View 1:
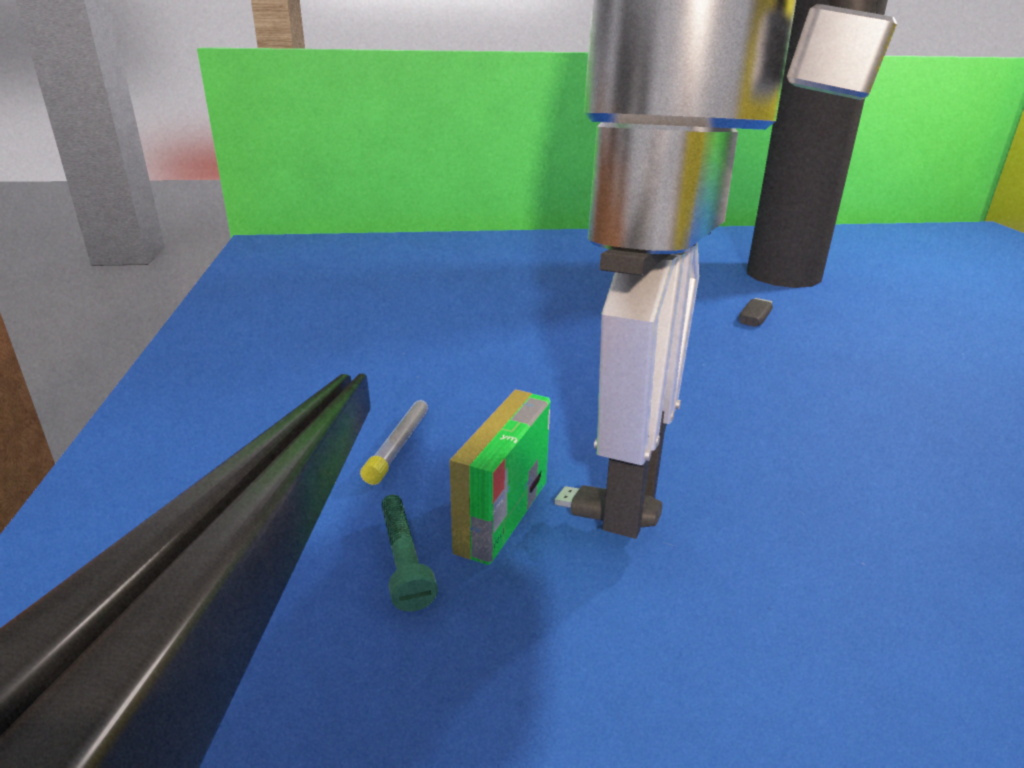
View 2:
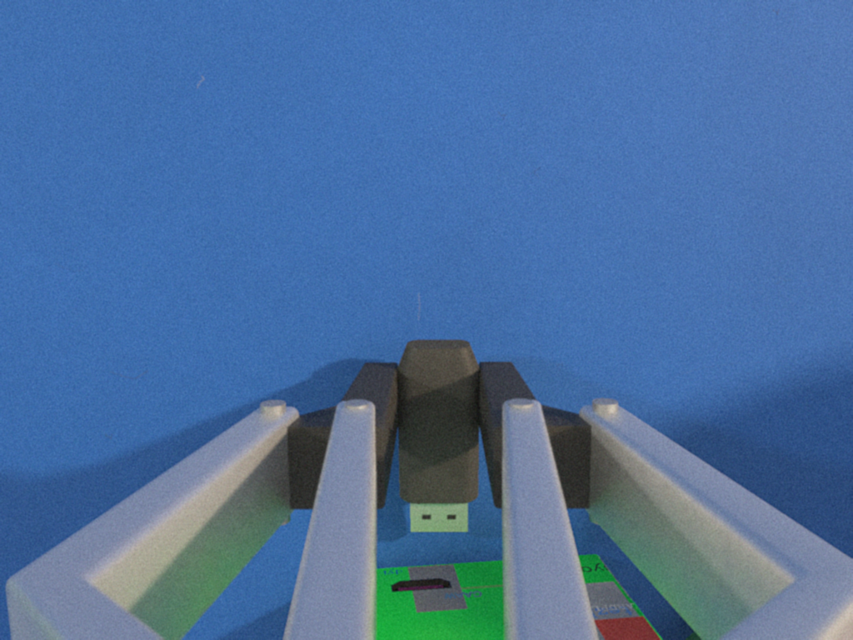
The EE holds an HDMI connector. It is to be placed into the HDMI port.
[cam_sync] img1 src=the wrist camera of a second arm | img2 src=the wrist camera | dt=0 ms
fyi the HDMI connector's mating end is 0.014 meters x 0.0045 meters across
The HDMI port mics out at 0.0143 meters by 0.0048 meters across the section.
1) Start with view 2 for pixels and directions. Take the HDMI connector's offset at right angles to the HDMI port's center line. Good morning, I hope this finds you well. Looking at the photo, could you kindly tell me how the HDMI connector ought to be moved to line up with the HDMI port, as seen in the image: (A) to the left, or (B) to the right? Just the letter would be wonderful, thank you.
A
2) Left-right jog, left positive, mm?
4.7 mm
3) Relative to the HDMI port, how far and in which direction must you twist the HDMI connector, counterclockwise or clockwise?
Twist it 7° counterclockwise.
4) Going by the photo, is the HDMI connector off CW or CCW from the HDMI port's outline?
It's off 7° CW.
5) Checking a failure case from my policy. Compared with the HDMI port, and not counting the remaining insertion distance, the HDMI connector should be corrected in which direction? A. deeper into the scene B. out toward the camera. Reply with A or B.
B
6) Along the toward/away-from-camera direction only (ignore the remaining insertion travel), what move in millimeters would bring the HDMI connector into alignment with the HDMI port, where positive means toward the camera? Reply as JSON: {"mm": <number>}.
{"mm": 0.8}
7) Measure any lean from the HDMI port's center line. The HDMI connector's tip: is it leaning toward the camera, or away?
away
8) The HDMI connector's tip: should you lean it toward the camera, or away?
toward
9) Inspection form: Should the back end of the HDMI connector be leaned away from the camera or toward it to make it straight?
The back end should be leaned 7° away from the camera.
